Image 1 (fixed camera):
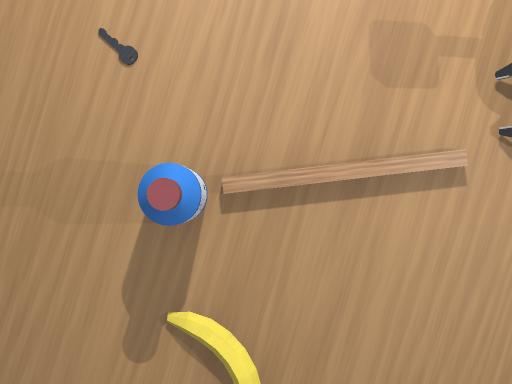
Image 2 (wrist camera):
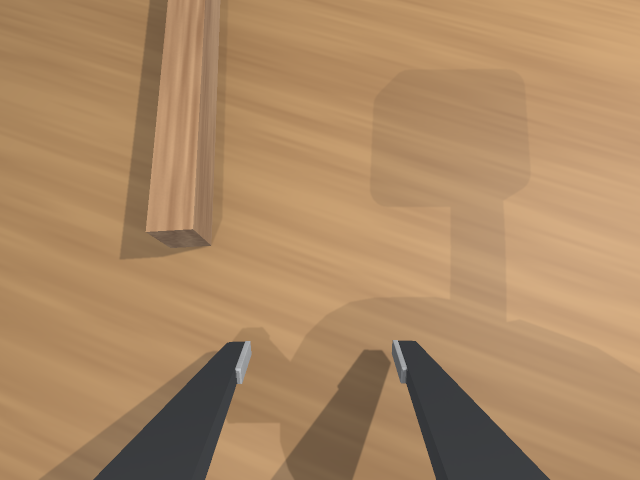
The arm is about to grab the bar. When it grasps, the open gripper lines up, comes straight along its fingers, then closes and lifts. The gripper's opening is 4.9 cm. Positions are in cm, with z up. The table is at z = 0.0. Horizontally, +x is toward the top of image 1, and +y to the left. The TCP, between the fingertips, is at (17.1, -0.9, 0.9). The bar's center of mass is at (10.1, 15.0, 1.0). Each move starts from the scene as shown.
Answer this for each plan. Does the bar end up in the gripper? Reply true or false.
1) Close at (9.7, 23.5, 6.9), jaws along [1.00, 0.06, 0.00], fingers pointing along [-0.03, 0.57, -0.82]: false
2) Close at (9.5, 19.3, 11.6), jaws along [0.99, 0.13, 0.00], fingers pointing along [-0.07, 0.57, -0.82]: false
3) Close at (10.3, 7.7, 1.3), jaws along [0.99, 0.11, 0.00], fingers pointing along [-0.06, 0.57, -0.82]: true
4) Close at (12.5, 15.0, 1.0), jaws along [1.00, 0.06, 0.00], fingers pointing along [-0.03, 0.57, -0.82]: false
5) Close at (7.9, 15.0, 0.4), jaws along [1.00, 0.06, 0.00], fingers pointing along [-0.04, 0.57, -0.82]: false
